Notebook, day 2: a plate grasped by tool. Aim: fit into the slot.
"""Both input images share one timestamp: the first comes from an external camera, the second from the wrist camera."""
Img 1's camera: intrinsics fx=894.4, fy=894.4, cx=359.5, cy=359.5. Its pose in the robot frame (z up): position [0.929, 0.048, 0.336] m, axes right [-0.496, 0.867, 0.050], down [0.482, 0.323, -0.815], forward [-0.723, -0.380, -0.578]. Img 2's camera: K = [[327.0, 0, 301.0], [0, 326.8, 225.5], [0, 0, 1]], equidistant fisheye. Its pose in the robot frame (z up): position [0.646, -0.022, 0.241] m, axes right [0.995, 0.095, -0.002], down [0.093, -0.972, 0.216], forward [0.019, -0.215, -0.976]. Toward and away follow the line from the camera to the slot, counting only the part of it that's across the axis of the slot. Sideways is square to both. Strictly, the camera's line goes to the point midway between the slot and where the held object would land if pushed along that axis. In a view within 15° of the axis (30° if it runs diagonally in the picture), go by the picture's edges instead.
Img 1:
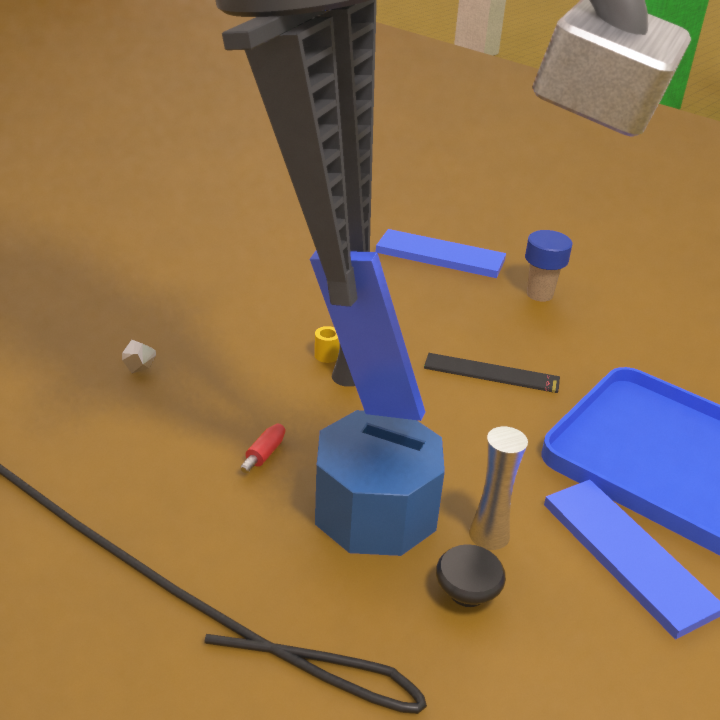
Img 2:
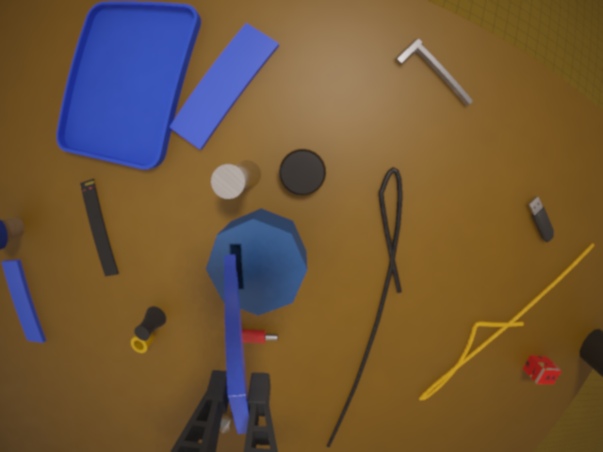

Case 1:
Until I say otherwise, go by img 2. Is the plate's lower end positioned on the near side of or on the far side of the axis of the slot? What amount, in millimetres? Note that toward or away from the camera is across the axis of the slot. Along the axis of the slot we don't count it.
0 mm

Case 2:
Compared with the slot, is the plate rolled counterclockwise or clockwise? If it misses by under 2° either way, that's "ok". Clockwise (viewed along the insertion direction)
ok

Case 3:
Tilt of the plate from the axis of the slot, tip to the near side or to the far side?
Near side

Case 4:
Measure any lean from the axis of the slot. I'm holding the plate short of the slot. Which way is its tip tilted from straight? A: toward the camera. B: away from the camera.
A

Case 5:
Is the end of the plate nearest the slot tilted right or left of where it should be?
left

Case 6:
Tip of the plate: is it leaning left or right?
Left.
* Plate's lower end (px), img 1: (395, 413)
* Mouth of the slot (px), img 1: (393, 436)
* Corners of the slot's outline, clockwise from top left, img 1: (367, 423), (424, 441), (419, 450), (361, 431)
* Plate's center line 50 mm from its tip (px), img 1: (370, 337)
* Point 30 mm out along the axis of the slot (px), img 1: (397, 389)
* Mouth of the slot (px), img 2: (236, 267)
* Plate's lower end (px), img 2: (231, 275)
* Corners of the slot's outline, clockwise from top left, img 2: (229, 244), (240, 244), (243, 289), (233, 289)
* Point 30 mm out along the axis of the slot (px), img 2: (226, 285)
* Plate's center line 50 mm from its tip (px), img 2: (234, 334)
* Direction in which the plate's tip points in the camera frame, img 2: [-0.20, -0.45, 0.87]
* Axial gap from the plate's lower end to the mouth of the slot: 15 mm
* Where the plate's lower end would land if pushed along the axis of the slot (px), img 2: (236, 267)
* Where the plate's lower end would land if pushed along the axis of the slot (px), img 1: (393, 436)

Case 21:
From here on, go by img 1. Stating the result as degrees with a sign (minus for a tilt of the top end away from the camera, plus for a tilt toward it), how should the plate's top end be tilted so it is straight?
-6°

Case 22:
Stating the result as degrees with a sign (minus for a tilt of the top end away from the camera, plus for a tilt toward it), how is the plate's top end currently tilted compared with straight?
+6°

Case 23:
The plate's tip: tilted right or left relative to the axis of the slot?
Right
